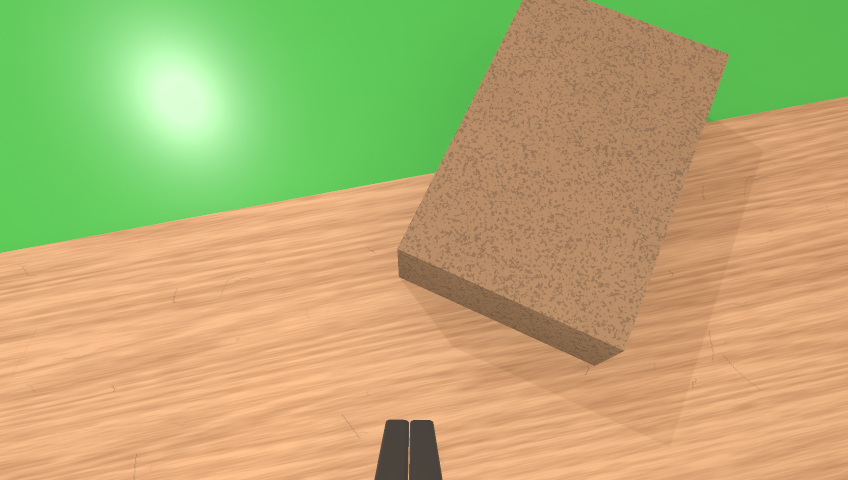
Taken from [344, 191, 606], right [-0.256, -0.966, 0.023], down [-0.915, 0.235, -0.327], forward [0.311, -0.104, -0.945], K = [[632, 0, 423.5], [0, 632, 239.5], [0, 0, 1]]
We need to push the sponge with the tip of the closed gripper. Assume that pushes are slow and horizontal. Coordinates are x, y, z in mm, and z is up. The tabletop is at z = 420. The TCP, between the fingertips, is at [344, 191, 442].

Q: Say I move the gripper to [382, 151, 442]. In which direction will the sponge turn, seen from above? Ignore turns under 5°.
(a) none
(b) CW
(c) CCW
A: a

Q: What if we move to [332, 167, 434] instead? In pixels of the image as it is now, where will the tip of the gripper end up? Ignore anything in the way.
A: [510, 479]

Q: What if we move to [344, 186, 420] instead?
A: [426, 455]

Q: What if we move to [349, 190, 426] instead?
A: [408, 439]

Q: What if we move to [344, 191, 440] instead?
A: [408, 458]

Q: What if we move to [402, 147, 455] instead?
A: [514, 186]
